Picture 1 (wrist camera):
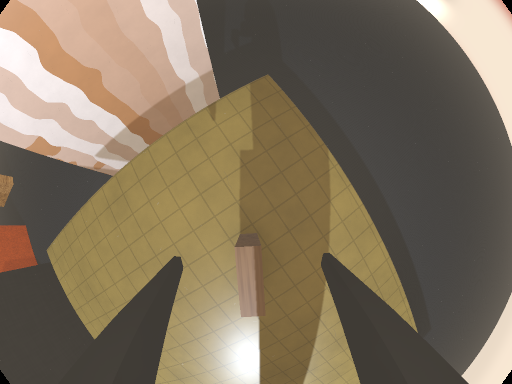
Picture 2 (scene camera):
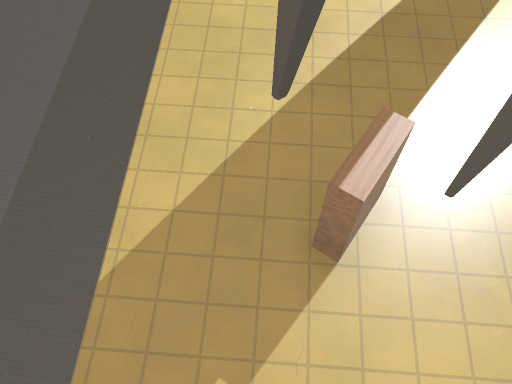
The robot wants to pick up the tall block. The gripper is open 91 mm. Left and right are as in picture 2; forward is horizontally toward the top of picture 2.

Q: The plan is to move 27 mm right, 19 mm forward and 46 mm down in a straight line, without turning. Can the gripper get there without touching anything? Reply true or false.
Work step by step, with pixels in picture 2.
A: Path of the gripper's tip: (359, 141) to (385, 162)
Height above the table: 130 mm to 84 mm
Nothing is in the way.
Answer: true
